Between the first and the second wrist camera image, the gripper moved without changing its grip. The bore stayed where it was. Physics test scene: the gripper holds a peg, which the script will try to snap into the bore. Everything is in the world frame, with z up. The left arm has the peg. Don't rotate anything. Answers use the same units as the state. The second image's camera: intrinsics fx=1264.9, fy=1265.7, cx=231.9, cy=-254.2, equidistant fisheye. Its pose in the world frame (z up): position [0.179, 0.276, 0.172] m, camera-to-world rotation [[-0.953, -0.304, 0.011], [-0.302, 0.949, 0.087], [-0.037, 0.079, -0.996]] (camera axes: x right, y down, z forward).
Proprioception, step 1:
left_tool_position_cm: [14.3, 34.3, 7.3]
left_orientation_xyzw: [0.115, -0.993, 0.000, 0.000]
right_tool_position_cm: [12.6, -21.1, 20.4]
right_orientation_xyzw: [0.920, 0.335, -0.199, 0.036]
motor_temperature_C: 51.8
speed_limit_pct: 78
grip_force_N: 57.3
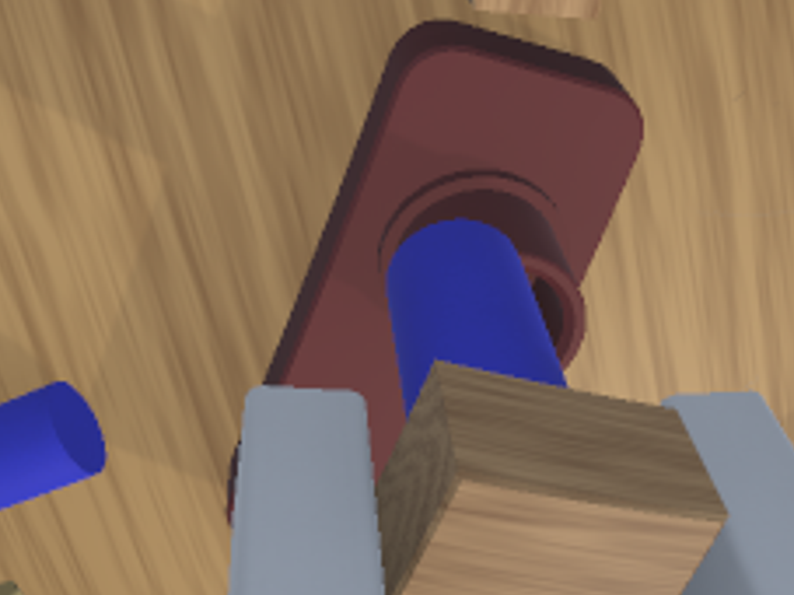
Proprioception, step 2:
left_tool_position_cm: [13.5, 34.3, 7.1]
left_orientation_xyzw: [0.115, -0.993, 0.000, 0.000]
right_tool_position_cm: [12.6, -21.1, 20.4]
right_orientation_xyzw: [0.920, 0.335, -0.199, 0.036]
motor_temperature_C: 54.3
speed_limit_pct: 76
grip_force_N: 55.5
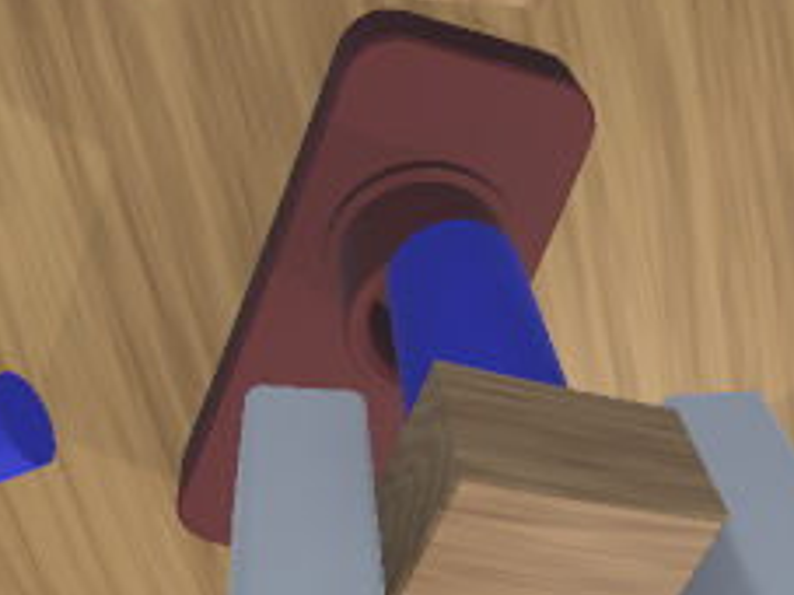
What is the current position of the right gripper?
[12.6, -21.1, 20.4]
